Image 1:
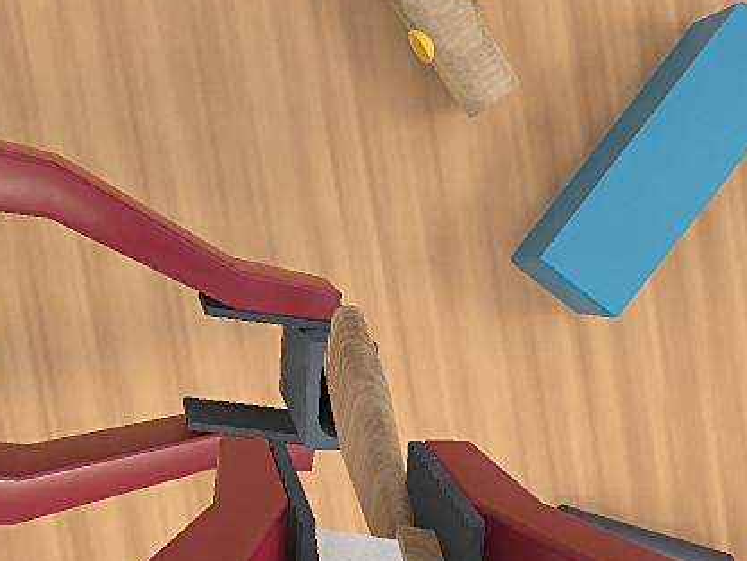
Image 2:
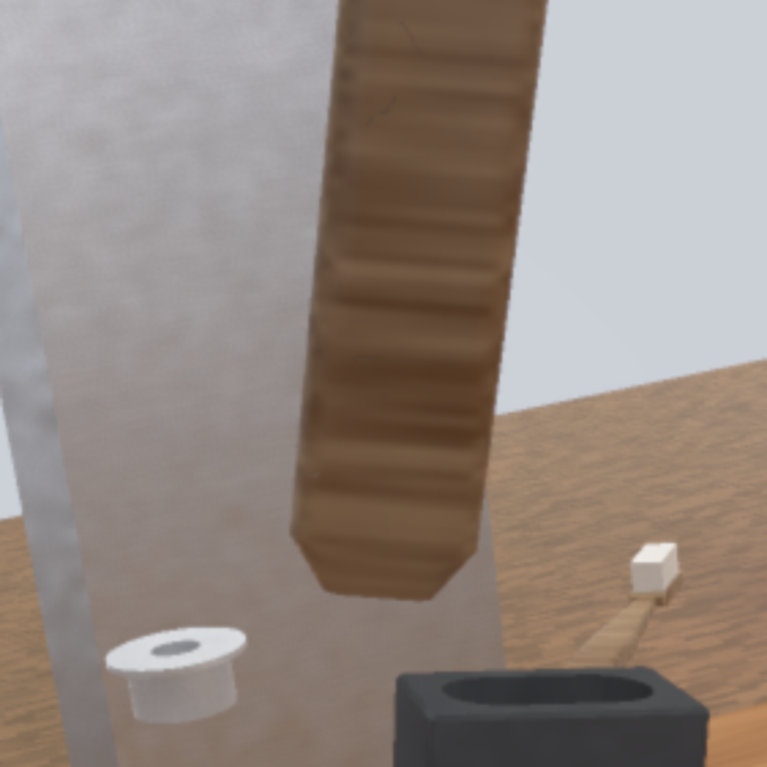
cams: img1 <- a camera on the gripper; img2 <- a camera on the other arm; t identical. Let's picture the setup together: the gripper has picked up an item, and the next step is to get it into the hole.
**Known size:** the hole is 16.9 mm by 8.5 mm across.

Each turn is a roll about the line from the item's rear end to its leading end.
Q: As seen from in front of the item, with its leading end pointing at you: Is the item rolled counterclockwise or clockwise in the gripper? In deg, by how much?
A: 7.2° counterclockwise
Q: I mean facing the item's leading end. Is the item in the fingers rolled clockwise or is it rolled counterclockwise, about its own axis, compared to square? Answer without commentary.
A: Counterclockwise
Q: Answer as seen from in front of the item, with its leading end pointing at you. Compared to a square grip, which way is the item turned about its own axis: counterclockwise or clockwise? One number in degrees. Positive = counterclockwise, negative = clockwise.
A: 7.2
